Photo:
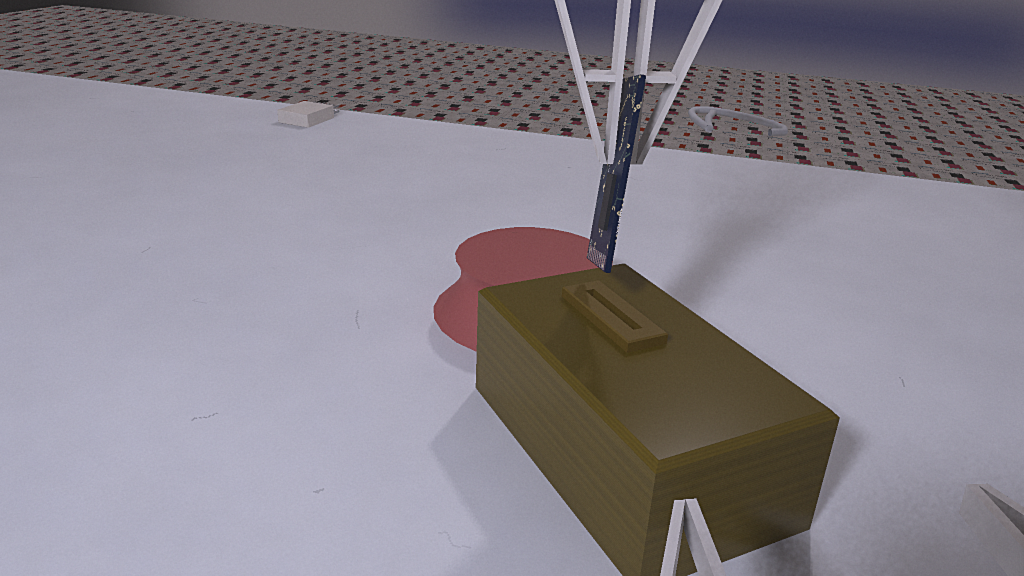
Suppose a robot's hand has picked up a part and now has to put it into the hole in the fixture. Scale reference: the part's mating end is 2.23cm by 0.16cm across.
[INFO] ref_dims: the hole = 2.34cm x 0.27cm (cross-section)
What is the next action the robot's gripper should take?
Tilt the part's tail end 4° left and 17° to the near side, pivoting on its bottom. Turn it 21° counterclockwise, as seen from its tail end. Move the part 5.0 mm right and 7.3 mm to the near side. Then guide it straight in.
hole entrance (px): (612, 308)
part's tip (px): (597, 265)
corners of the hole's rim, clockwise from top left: (585, 290), (593, 288), (642, 327), (633, 329)
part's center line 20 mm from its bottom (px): (611, 190)
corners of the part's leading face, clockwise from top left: (586, 258), (592, 259), (610, 273), (604, 272)
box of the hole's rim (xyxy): [585, 288, 642, 329]
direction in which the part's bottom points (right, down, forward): [-0.16, 0.97, 0.18]
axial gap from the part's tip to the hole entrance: 8.5 mm
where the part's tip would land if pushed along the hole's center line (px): (595, 294)
